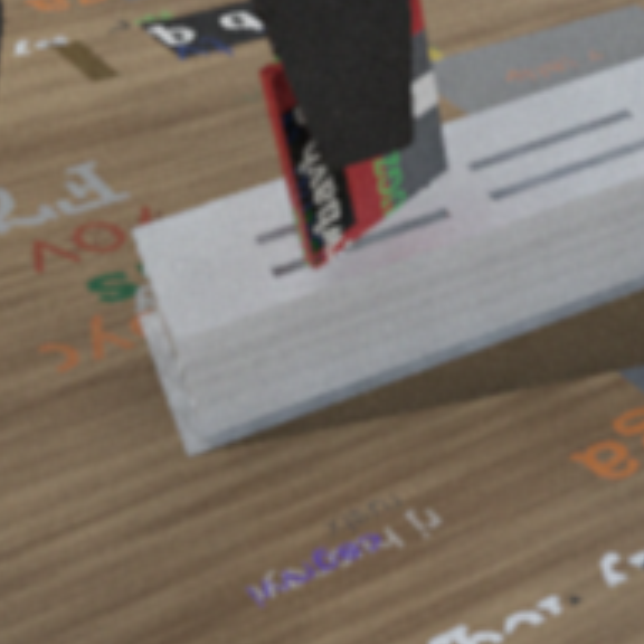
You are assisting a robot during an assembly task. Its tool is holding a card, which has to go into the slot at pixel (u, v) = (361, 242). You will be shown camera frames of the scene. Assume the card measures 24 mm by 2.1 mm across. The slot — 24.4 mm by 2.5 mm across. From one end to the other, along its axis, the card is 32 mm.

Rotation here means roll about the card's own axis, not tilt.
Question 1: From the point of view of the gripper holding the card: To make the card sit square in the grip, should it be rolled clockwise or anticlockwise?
clockwise
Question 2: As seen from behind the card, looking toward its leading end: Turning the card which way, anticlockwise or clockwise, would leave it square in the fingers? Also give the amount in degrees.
clockwise, 27°
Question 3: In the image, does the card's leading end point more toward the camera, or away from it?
away
